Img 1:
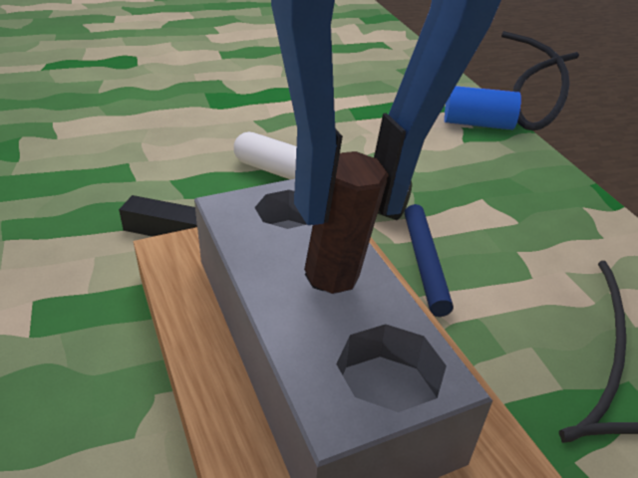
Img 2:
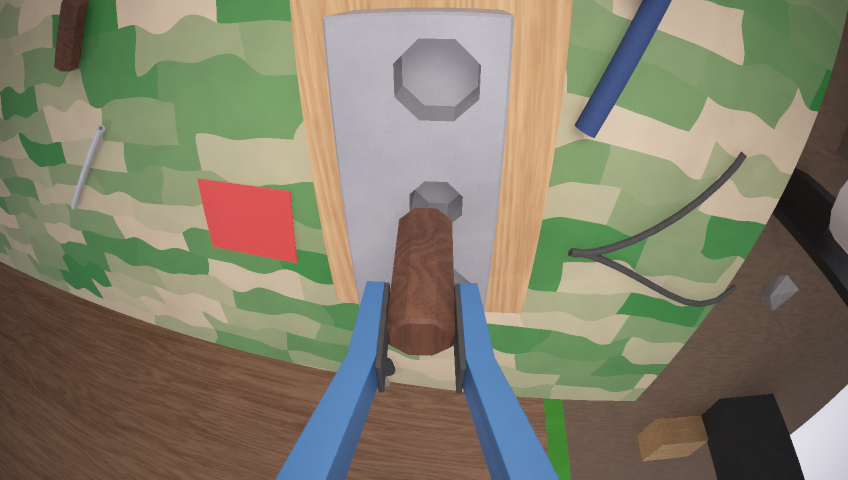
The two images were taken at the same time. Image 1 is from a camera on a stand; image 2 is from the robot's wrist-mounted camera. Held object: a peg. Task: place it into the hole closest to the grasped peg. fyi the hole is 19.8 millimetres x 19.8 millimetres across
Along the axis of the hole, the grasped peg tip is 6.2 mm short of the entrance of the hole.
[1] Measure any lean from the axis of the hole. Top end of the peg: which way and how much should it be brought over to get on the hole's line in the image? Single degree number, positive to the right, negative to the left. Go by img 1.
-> -6°
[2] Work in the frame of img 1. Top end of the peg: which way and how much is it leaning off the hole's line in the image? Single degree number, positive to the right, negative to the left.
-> 6°
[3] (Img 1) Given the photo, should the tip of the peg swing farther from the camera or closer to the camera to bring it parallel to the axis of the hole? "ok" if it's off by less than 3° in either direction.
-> closer
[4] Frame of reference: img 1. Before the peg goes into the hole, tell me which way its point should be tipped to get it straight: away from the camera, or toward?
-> Toward
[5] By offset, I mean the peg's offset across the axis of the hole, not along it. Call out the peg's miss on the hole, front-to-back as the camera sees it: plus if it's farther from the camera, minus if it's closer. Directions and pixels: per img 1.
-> -6.7 mm
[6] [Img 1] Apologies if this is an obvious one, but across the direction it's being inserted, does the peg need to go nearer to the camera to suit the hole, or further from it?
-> further
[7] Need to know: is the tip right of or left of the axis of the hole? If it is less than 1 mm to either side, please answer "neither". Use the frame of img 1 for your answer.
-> neither
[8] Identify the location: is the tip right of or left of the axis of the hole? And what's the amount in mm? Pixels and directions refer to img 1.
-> left, 0.3 mm
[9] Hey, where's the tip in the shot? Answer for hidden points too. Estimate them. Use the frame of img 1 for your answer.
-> (331, 274)
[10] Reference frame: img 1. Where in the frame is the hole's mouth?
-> (332, 275)
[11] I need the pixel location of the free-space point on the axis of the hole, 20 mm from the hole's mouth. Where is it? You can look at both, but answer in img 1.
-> (335, 234)
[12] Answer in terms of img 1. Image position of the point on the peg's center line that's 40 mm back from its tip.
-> (351, 190)
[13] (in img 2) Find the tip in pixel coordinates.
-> (425, 226)
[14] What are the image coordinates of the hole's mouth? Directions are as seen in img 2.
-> (435, 205)
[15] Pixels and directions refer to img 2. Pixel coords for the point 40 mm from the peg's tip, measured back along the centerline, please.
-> (421, 315)
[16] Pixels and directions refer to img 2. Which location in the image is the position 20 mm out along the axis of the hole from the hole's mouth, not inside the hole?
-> (431, 236)
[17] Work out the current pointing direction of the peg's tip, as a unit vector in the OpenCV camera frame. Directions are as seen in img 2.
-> [0.03, -0.69, 0.73]
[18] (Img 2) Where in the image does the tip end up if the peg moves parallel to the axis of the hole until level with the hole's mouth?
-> (427, 217)
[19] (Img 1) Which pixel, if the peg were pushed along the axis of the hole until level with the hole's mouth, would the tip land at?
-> (330, 286)
